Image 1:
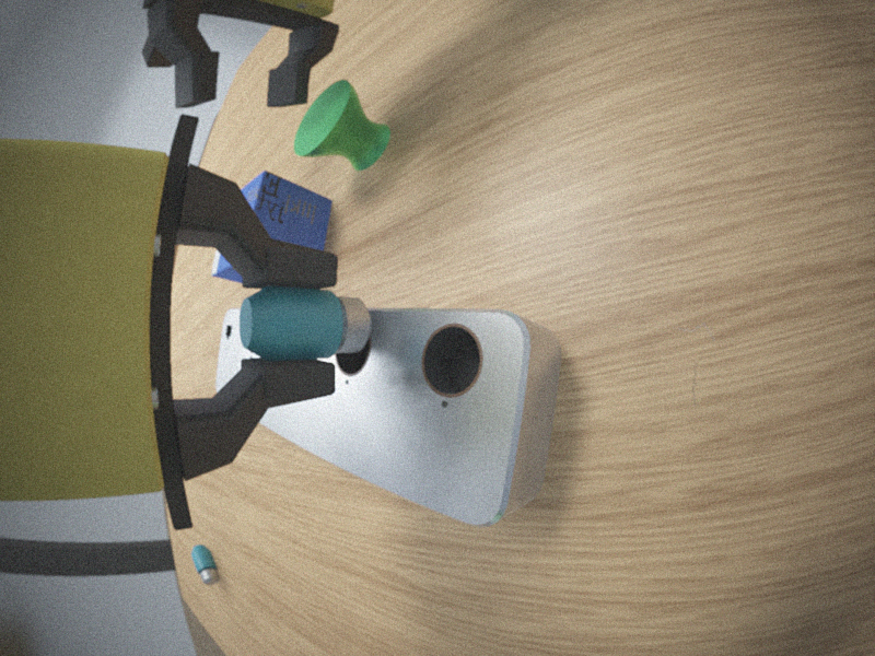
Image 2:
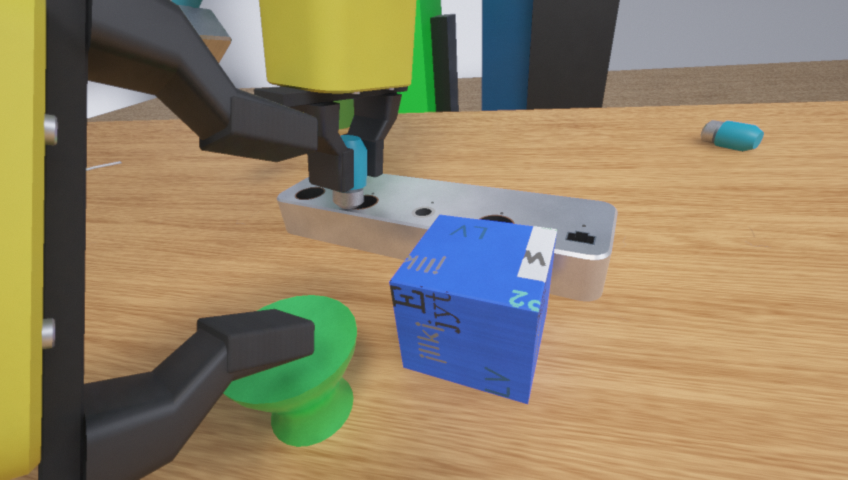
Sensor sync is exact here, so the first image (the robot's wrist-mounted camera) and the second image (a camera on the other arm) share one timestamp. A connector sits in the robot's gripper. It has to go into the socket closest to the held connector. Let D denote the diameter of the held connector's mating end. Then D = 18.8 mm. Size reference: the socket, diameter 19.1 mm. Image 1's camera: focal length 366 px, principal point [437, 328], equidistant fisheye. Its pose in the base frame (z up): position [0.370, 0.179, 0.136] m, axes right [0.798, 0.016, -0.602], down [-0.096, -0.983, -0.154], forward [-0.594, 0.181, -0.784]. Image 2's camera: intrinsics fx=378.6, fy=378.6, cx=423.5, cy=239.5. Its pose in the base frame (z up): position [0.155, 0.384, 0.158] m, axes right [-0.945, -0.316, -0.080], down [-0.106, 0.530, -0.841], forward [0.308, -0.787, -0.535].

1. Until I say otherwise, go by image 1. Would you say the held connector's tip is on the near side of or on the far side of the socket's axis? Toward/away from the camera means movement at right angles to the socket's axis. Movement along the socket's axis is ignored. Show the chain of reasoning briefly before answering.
Image 1: leading end at [360, 324], socket at [351, 348]
Image 2: leading end at [348, 204], socket at [362, 201]
Let g be the gap along the axis, d the offset away from image 1's camera, and s the offset downward in image 1
s ≈ -8.6 mm
In image 1 it looks -1.9 mm out along the axis: 0.78 g + 0.63 d + 0.03 s = -1.9
In image 2 it looks -0.2 mm out along the axis: 0.9 g - 0.29 d + 0.32 s = -0.2
Solving: g = 1.4 mm, d = -4.4 mm
Answer: near side
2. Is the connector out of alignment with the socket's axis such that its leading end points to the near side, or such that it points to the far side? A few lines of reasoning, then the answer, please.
If it were straight, the connector would be seen about 50° from end-on
It's seen about 56° from end-on
Its rear end leans 56 - 50 = 6° to the far side, so its leading end points to the near side
Answer: near side
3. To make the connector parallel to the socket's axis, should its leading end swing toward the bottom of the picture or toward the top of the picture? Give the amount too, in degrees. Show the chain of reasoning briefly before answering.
Leading end at [360, 324]
30 mm back along its center line: [280, 323]
If it were straight, that would be at [285, 308]
The difference has a component of 15.7 px toward the bottom of the picture
At about 3.36 px/mm, that's 15.7 / 3.36 = 4.7 mm
Its rear end leans asin(4.7 / 30) = 9° that way, so its leading end points toward the top of the picture
Answer: 9 degrees down
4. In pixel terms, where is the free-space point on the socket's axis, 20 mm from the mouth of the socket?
[304, 340]
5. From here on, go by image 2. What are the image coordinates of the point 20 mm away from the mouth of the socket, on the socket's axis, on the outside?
[357, 172]
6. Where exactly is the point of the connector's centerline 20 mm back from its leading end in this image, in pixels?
[347, 173]
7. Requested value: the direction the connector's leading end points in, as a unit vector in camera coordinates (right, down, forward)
[-0.08, 0.88, 0.46]
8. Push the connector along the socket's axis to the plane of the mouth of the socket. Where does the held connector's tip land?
[348, 206]
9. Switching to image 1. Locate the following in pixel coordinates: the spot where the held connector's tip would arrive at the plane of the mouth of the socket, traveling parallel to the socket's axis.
[363, 325]
